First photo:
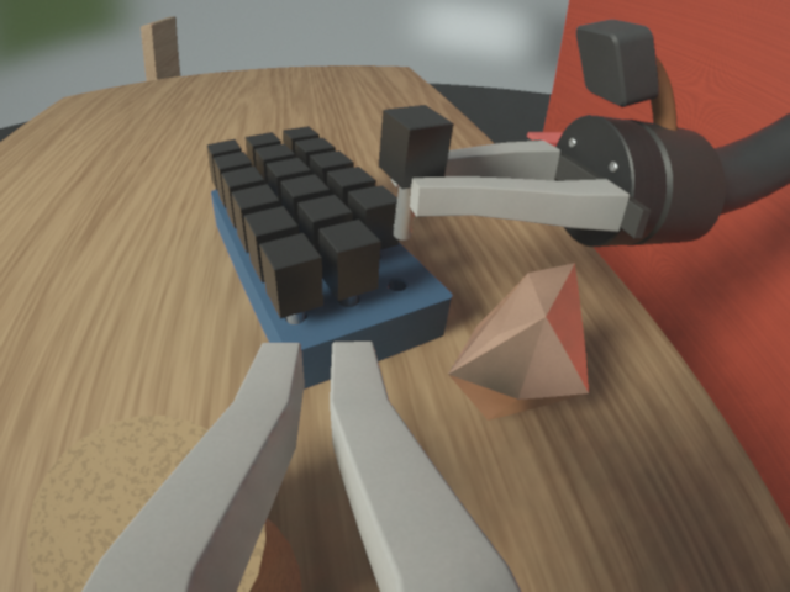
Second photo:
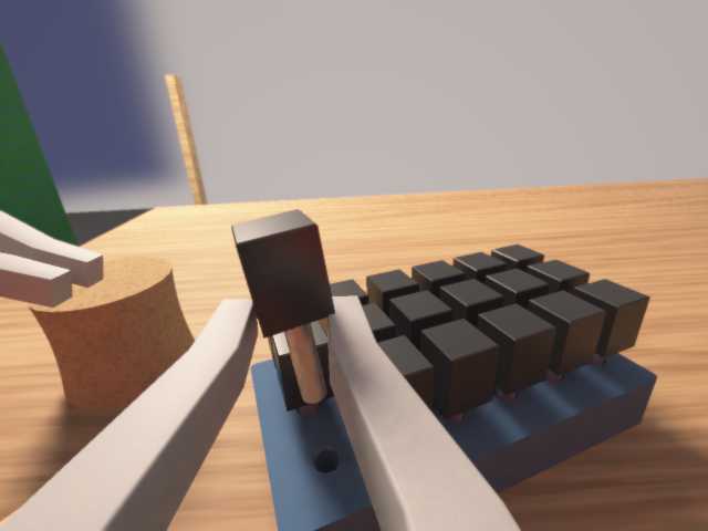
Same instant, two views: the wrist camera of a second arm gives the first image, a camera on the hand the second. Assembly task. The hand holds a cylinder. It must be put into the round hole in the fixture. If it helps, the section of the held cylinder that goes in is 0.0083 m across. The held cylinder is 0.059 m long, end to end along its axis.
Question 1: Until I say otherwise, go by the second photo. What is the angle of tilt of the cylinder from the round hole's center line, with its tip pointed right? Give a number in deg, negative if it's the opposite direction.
+5.8
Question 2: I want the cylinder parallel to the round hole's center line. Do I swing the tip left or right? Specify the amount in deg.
5.8 degrees left
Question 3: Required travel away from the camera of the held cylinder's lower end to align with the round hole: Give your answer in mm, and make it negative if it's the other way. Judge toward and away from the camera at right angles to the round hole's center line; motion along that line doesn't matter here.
0
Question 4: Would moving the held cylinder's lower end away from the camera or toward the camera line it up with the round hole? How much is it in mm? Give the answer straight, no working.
0 mm
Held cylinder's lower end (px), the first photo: [402, 234]
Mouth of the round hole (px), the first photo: [397, 284]
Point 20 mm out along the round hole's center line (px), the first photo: [400, 251]
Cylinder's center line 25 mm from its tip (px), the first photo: [408, 188]
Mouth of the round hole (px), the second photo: [326, 459]
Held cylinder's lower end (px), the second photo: [314, 393]
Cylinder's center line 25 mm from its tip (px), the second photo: [298, 330]
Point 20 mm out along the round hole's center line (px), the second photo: [322, 418]
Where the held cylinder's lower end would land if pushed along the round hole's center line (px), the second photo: [322, 459]
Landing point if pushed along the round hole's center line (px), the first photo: [397, 286]
